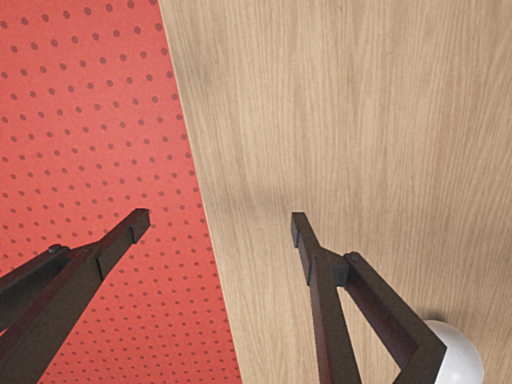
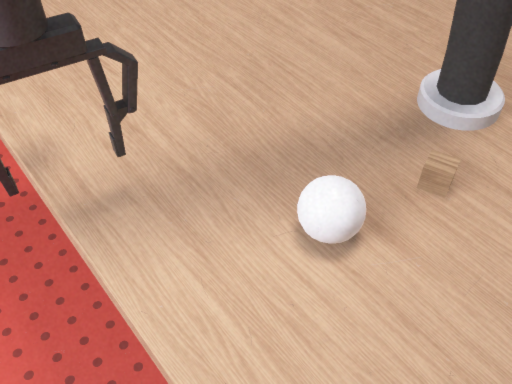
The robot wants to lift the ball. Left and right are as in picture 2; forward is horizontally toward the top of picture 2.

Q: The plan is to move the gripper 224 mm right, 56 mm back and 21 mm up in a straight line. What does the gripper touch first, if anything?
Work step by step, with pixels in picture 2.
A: Path of the gripper's tip: (68, 170) to (334, 203)
Height above the table: 46 mm to 67 mm
Nothing is in the way.
Answer: Nothing
